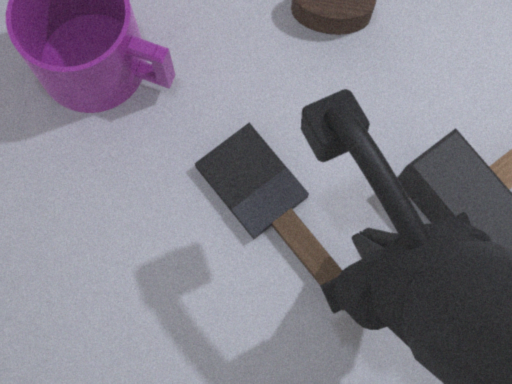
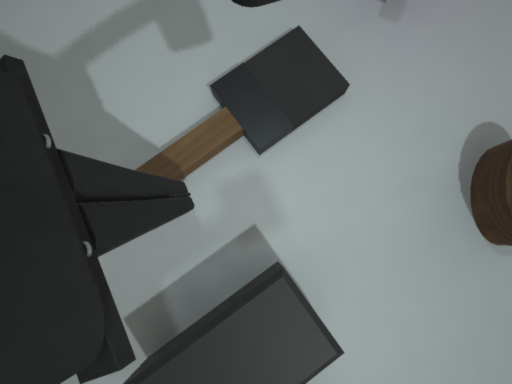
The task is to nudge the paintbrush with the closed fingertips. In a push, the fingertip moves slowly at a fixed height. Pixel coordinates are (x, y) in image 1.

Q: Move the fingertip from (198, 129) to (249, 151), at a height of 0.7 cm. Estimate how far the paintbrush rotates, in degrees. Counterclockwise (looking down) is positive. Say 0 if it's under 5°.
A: -11
